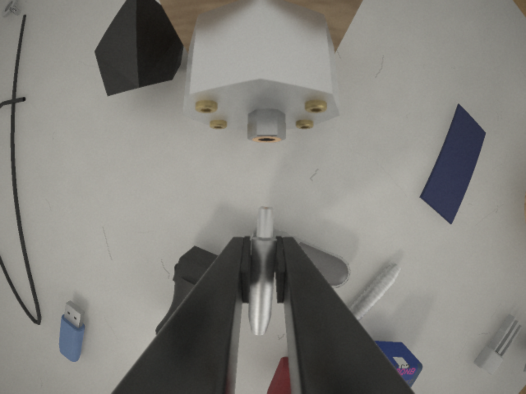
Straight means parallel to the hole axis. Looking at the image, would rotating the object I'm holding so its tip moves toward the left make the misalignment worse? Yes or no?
No
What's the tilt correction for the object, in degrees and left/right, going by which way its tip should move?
3° left
